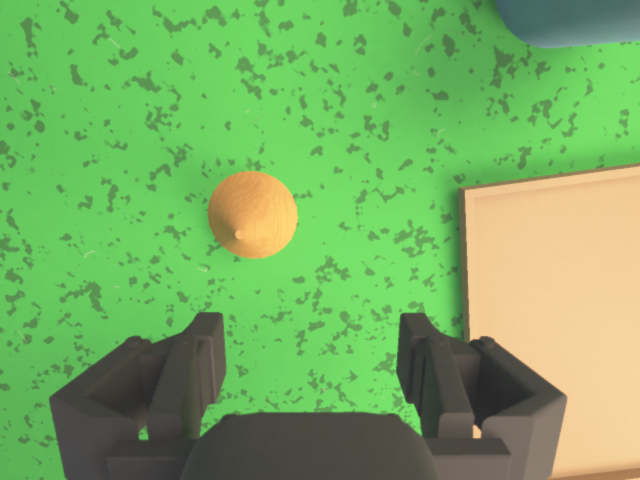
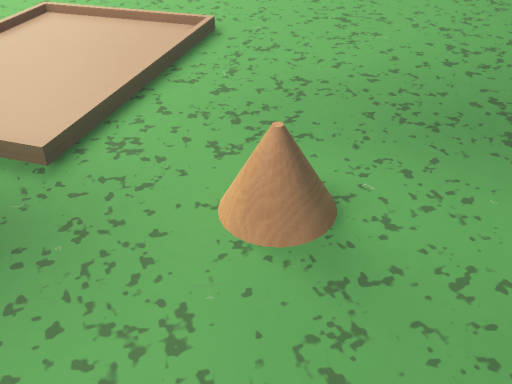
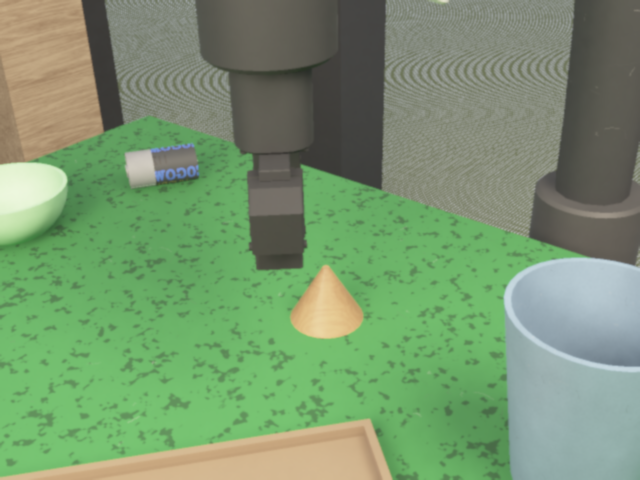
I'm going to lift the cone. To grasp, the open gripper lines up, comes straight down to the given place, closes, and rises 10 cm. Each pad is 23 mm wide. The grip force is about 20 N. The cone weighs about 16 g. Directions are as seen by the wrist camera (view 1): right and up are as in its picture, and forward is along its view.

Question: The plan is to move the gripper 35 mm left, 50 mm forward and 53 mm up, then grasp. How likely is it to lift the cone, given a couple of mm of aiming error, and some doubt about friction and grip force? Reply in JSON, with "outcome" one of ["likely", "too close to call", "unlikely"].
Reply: {"outcome": "too close to call"}
